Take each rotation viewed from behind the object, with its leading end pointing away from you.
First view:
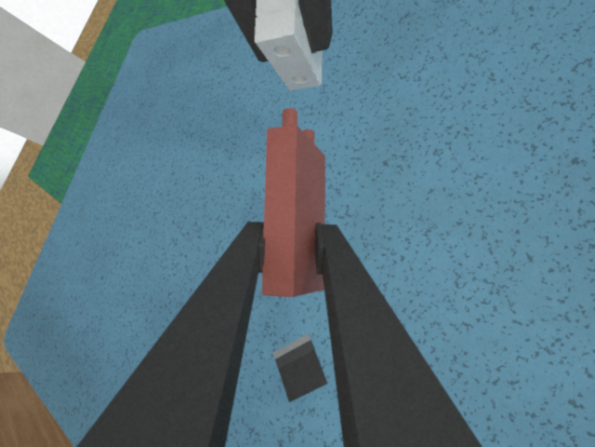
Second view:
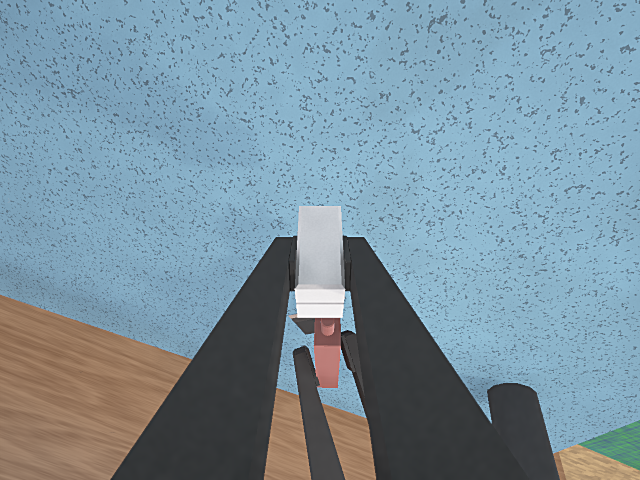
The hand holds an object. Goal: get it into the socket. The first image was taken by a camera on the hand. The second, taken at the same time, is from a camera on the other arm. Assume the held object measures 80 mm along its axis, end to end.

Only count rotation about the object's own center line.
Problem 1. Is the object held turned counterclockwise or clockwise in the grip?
Counterclockwise
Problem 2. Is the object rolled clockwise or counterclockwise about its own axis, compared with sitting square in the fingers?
Counterclockwise
